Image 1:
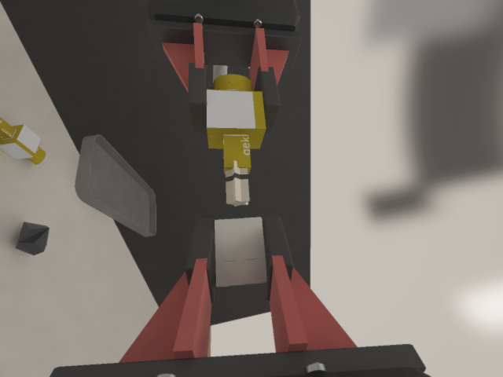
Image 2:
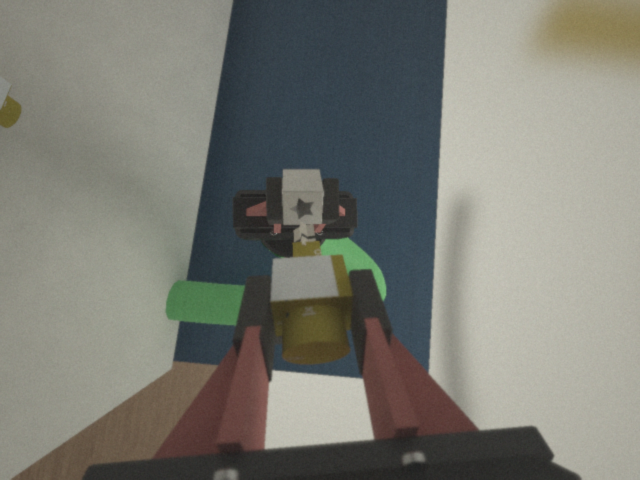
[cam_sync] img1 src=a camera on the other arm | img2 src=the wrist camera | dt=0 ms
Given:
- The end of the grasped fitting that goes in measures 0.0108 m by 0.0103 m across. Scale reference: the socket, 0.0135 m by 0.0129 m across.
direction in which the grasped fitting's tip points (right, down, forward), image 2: [-0.10, -0.58, 0.81]
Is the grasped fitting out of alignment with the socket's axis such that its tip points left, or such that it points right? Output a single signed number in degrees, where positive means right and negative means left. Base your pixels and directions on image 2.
-1
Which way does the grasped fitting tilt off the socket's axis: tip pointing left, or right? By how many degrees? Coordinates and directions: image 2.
1° left
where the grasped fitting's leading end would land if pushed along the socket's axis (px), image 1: x=239, y=218
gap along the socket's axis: 7.2 mm
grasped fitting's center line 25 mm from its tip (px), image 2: x=307, y=259
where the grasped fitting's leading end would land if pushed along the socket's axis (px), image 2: x=303, y=221
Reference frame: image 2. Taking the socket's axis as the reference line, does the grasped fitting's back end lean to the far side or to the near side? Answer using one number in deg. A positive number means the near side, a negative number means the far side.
2
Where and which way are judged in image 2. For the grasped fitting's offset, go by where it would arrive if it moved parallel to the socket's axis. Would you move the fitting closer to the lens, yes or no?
Yes
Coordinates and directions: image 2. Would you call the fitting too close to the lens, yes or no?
No
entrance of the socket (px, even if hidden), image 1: x=237, y=222
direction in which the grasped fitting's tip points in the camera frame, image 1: [0.07, 0.94, -0.34]
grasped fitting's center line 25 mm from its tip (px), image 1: x=236, y=155
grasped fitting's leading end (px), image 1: x=238, y=203
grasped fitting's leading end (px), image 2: x=304, y=229
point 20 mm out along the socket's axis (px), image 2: x=304, y=231
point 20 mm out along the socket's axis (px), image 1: x=235, y=183
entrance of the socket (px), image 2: x=302, y=208
